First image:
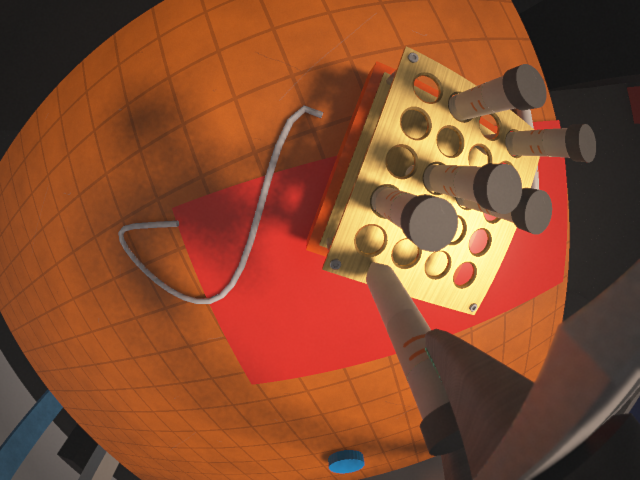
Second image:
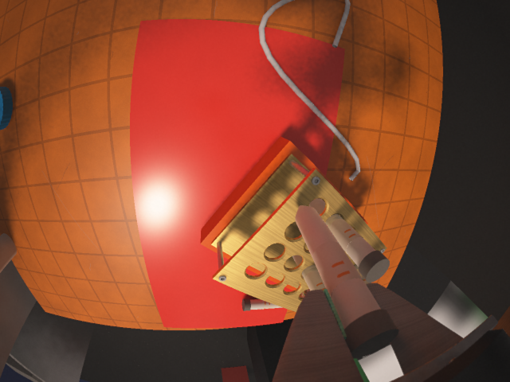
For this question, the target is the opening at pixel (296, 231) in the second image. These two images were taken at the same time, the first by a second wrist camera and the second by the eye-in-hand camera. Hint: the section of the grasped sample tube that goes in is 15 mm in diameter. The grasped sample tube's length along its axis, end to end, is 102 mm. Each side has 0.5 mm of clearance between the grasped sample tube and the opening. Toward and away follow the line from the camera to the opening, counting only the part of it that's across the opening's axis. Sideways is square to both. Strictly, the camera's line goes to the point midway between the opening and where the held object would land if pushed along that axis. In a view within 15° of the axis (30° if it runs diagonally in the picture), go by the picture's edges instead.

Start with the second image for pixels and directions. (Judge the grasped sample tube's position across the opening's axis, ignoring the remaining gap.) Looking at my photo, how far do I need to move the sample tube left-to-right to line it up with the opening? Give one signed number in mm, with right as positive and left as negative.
-12.6 mm
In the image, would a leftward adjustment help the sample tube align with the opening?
Yes
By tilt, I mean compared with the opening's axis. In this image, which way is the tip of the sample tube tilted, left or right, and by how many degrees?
Right, 5 degrees
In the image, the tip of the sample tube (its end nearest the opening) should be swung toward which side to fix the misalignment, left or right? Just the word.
left
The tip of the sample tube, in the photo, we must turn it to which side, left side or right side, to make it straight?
left
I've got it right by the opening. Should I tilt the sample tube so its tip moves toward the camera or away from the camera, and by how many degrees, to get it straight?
Tip toward the camera, 4°
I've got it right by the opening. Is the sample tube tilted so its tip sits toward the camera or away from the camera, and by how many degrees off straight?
Tip away from the camera, 4°
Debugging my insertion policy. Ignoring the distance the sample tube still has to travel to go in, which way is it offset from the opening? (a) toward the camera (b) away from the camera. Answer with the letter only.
a
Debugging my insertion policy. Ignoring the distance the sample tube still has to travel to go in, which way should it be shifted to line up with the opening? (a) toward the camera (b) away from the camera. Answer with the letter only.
b
